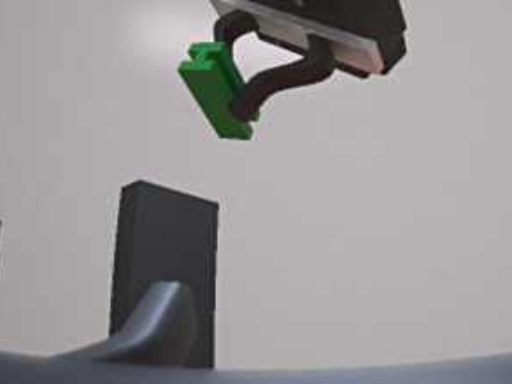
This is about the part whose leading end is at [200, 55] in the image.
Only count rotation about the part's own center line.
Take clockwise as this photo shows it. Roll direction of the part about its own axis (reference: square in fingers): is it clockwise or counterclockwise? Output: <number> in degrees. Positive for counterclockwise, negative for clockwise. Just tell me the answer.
+24

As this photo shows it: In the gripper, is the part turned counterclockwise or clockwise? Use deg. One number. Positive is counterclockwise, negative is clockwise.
+24

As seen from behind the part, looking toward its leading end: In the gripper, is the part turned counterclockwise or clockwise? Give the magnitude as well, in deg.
clockwise, 24 deg

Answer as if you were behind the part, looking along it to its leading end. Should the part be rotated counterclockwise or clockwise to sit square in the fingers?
counterclockwise
